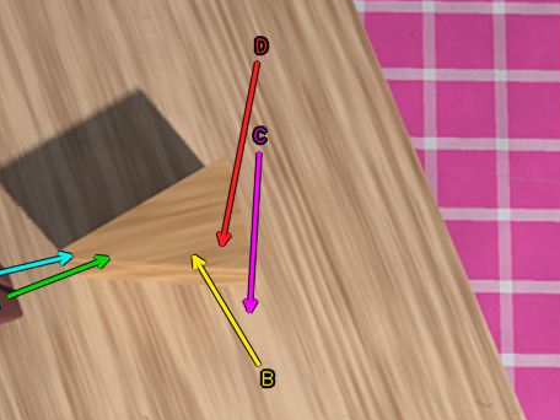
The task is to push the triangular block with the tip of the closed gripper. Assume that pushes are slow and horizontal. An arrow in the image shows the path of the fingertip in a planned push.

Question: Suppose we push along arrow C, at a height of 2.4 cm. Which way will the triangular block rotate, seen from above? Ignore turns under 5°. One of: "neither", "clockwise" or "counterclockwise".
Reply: clockwise
